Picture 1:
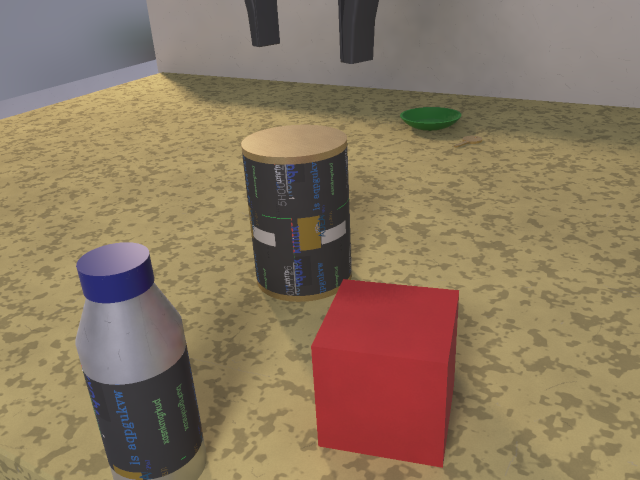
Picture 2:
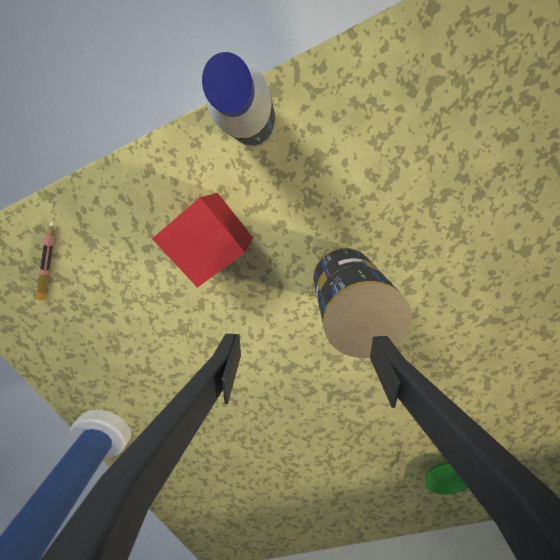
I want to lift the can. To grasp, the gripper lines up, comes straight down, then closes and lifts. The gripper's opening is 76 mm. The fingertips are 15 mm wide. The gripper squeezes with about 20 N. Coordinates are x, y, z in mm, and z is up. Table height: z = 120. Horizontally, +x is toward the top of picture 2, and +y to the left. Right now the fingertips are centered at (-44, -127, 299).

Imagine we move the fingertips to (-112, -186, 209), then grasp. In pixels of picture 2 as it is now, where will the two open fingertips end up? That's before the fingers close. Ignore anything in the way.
(318, 347) and (396, 349)

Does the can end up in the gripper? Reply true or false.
false
